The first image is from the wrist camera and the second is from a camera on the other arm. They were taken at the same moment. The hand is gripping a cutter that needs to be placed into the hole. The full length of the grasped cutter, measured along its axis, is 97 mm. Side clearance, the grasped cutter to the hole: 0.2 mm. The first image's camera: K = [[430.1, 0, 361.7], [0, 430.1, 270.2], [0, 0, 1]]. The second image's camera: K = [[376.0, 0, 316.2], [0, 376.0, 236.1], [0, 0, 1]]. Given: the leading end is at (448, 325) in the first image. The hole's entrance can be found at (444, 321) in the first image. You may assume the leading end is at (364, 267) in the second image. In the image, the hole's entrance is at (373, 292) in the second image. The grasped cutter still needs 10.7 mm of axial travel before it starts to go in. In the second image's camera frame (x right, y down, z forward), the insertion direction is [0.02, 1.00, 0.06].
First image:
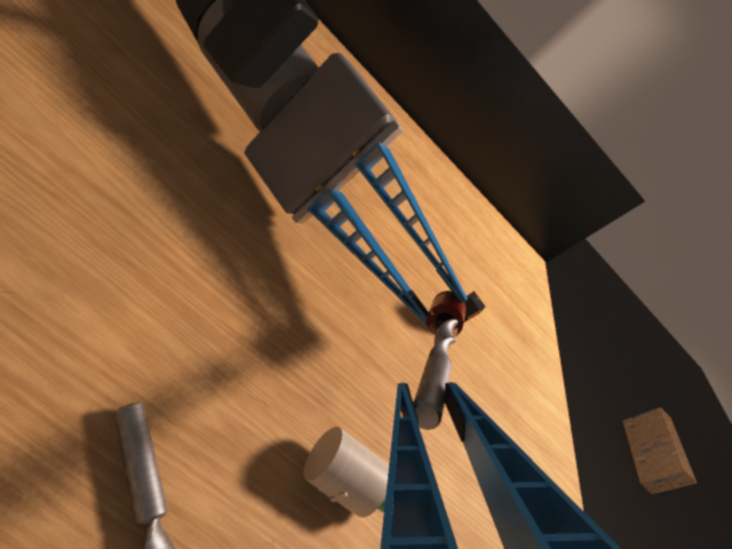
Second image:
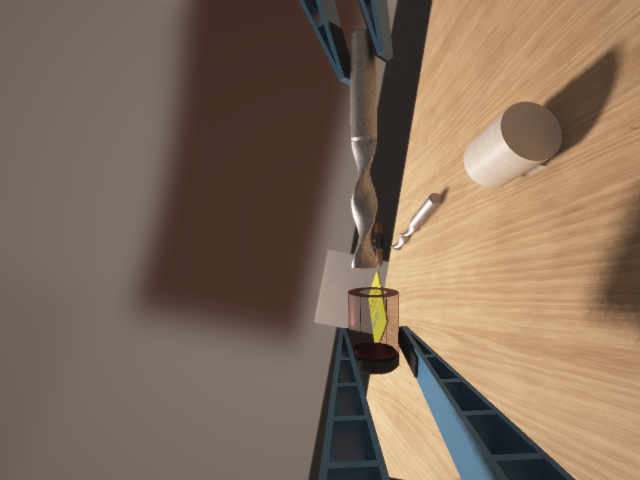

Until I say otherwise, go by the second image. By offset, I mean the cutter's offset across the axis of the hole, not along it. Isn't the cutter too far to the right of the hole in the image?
No

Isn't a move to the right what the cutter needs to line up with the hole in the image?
Yes
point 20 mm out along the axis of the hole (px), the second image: (372, 245)
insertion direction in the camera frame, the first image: [0.26, -0.21, 0.94]
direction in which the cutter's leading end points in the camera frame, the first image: [0.27, -0.21, 0.94]
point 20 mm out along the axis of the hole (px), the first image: (441, 333)

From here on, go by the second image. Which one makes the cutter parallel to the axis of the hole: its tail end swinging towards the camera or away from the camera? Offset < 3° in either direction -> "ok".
ok
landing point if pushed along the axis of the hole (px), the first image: (450, 319)
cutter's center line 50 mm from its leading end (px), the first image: (439, 361)
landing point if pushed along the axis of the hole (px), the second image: (365, 292)
